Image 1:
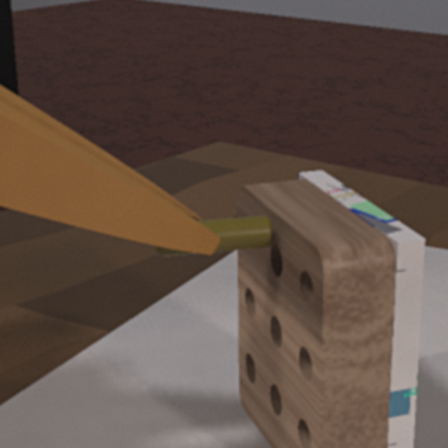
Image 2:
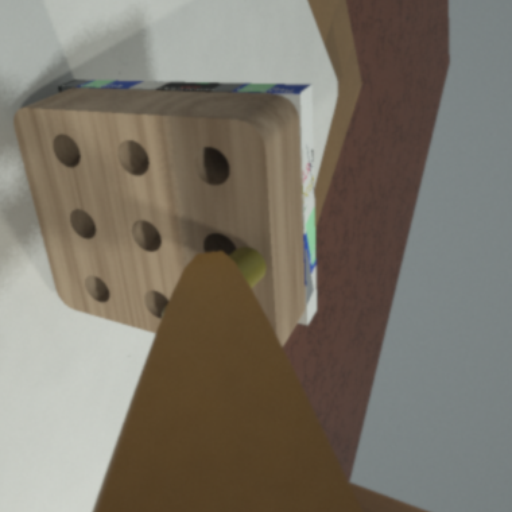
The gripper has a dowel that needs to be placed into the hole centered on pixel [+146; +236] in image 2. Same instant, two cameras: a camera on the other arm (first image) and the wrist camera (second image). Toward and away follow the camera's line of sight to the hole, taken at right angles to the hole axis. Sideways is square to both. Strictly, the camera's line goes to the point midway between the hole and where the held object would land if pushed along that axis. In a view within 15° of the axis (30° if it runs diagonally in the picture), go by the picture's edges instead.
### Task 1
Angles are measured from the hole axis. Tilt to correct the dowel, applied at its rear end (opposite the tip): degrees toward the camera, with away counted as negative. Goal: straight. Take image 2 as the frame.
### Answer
-5°

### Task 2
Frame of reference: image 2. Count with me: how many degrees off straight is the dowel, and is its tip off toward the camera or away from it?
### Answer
5 degrees, away from the camera.

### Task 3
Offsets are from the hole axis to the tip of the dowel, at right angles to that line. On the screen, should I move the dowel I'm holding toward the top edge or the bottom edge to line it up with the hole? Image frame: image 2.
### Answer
top

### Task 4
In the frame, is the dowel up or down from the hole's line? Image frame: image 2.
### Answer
It's down from the line in the frame.

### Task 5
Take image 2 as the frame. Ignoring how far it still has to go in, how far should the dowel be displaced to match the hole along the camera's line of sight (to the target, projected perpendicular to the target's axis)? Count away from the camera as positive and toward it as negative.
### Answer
+23.9 mm

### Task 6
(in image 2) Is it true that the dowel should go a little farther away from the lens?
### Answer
Yes
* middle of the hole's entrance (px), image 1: (276, 331)
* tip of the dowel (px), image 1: (270, 231)
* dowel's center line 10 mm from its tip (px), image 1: (238, 233)
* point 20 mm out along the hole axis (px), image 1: (216, 341)
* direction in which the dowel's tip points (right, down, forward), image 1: [0.97, -0.09, 0.24]
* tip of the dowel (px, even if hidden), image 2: (250, 262)
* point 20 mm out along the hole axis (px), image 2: (104, 270)
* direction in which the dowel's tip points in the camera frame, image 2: [0.52, -0.30, 0.80]
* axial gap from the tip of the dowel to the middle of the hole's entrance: 2.3 mm
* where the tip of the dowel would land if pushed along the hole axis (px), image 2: (254, 258)
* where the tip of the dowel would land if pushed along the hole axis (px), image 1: (277, 230)

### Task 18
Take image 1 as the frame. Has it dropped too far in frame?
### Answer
No

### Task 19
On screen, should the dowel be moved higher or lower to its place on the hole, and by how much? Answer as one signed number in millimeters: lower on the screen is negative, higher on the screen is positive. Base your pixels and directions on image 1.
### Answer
-31.7 mm
